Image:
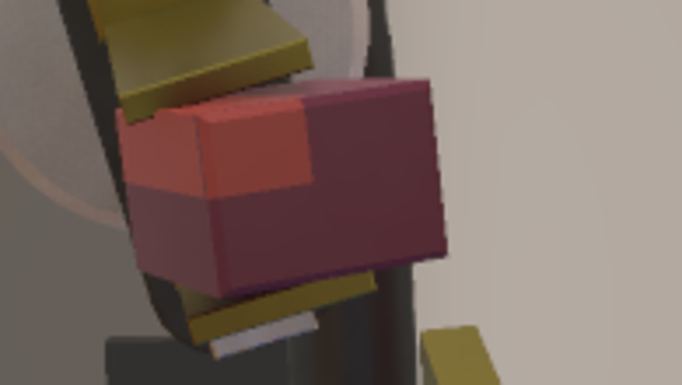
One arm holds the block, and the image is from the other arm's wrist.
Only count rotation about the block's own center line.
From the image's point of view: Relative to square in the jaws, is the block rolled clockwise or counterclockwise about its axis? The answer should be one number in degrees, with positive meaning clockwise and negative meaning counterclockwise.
10.5
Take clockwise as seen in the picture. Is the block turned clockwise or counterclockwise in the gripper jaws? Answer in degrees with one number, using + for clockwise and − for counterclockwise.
10.5
